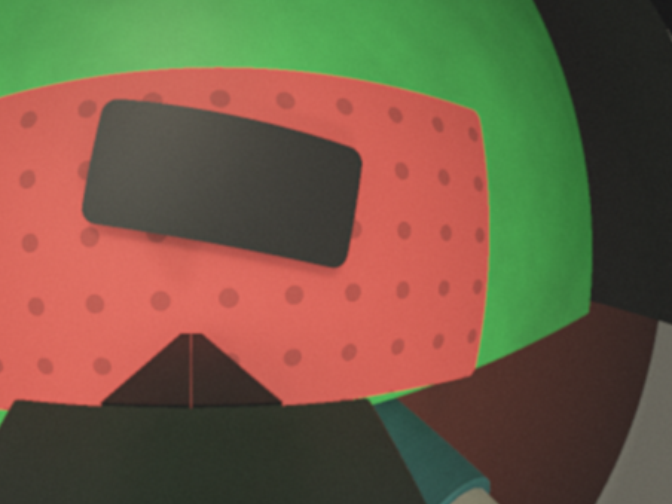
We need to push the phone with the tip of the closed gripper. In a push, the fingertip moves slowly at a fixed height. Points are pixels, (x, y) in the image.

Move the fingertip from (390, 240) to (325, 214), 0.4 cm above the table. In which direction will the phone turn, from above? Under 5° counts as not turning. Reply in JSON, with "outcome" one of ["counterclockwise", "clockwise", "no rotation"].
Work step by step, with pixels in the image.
In the image, it goes mostly left.
The center of mass is at (227, 179).
The push's line passes through the center of mass.
Pushing left, through the center of mass, slides it with almost no turn.
Answer: {"outcome": "no rotation"}
